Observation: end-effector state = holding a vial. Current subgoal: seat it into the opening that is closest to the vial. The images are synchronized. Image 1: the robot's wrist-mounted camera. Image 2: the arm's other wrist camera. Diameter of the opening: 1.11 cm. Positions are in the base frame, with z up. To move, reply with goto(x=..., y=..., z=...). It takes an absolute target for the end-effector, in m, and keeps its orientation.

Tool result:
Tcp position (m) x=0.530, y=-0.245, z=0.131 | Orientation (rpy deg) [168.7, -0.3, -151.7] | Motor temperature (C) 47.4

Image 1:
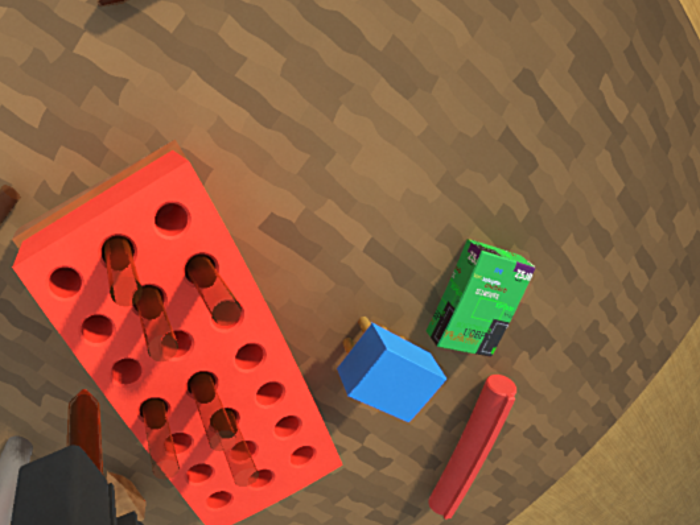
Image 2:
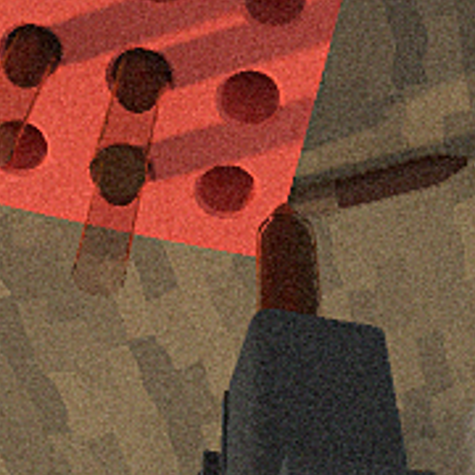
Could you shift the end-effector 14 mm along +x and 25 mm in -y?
goto(x=0.544, y=-0.270, z=0.131)
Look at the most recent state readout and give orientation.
[168.7, -0.3, -151.7]
